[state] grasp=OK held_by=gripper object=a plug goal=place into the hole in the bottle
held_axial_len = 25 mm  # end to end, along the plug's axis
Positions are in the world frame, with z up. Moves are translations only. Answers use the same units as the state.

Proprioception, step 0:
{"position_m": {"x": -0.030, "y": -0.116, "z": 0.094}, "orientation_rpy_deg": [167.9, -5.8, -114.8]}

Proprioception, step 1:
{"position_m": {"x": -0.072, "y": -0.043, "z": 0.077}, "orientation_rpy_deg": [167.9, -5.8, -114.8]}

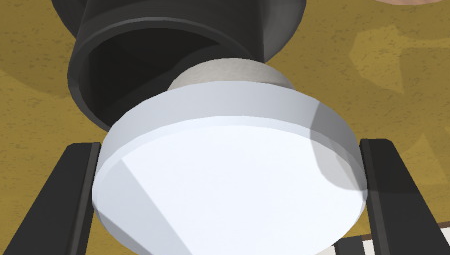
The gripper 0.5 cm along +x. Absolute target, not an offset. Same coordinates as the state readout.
{"x": -0.067, "y": -0.043, "z": 0.077}

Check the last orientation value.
[167.9, -5.8, -114.8]
